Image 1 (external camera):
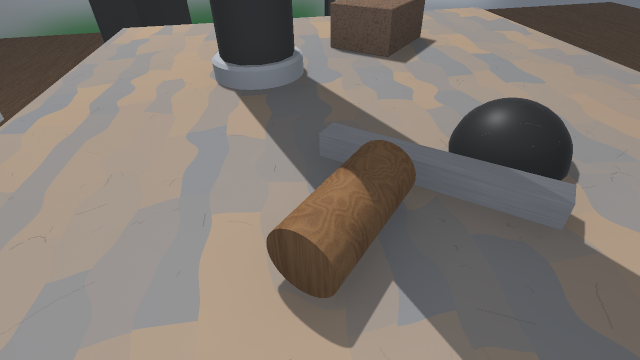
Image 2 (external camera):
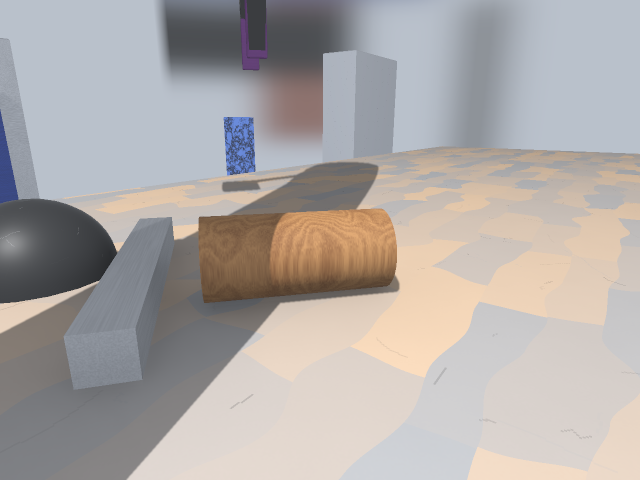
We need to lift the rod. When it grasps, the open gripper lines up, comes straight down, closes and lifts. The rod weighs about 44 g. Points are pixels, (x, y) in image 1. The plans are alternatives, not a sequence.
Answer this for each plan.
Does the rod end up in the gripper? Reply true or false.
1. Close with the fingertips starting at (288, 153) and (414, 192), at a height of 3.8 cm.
false
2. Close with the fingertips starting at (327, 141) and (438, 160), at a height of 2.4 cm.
false
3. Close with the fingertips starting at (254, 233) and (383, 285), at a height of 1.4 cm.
true
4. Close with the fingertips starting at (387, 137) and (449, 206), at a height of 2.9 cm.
false
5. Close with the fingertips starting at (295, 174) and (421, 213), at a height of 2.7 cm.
false
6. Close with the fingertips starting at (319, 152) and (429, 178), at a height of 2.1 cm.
true
